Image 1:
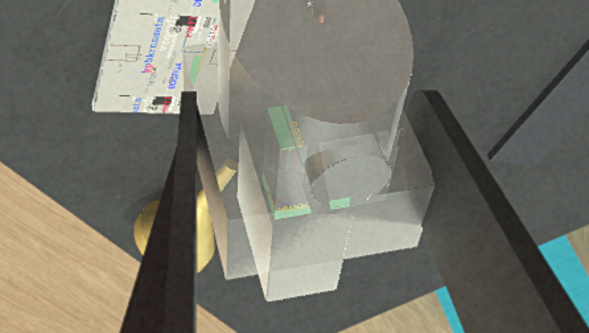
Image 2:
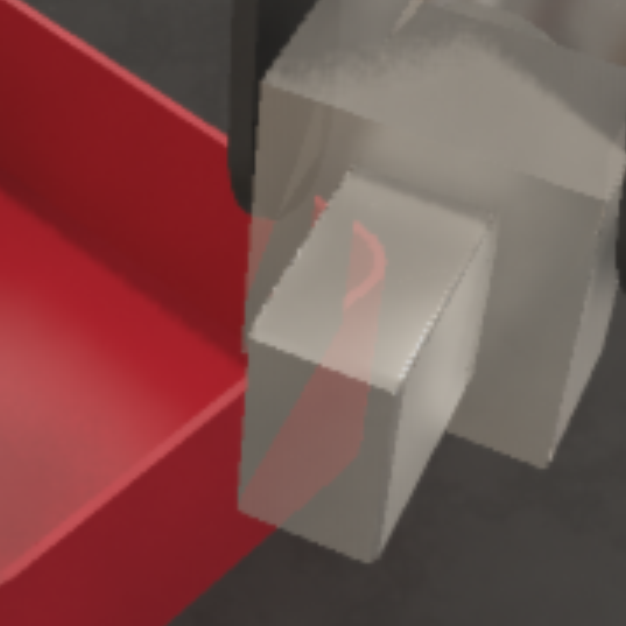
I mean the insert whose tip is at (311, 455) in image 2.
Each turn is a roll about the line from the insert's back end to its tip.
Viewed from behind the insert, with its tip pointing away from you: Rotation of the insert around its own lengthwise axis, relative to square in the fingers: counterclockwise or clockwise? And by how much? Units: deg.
11.1° counterclockwise
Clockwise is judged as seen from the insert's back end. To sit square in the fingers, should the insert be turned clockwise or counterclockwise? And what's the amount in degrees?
11.1° clockwise
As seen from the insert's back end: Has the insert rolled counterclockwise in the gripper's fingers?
yes
